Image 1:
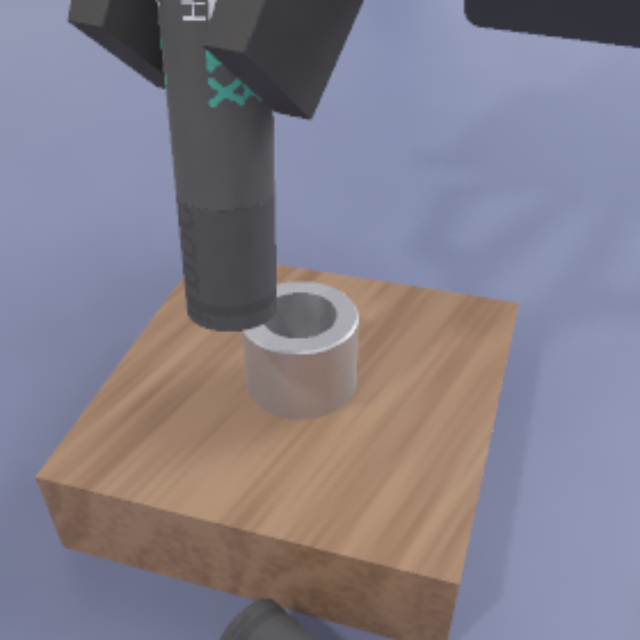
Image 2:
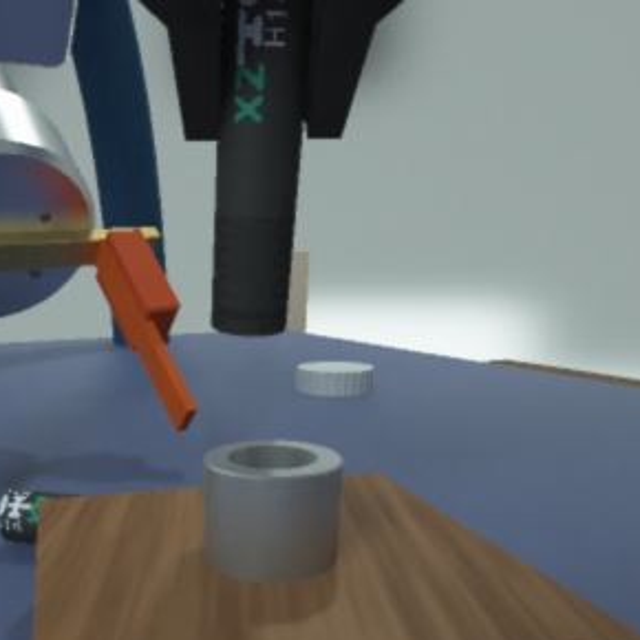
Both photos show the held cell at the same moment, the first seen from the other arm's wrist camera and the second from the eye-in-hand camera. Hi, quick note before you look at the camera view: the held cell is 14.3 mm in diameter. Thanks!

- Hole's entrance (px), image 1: (299, 314)
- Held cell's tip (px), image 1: (232, 310)
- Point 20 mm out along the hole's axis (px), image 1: (296, 224)
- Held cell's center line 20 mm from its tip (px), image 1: (225, 188)
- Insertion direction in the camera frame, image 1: [0.04, 0.71, 0.70]
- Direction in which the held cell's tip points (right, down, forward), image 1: [0.01, 0.80, 0.60]
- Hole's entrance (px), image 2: (272, 456)
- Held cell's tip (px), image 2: (248, 329)
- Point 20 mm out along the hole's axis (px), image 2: (275, 331)
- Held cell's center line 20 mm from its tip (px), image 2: (255, 213)
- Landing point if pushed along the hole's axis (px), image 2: (247, 424)
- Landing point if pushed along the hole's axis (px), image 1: (241, 394)

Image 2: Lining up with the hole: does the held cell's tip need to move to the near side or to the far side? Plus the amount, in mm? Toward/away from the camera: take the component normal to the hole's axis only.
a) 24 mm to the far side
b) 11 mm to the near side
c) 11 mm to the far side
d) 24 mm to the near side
d

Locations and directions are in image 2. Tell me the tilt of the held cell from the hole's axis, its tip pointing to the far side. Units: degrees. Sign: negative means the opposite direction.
7.0

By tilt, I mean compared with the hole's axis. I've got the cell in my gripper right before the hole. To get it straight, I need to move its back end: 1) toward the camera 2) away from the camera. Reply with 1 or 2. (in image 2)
2

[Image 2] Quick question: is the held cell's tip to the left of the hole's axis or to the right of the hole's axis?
Left

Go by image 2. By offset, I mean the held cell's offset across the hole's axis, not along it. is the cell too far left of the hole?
yes

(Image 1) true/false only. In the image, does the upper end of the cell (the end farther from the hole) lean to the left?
false

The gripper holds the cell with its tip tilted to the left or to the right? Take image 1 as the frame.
The tip is tilted to the left.
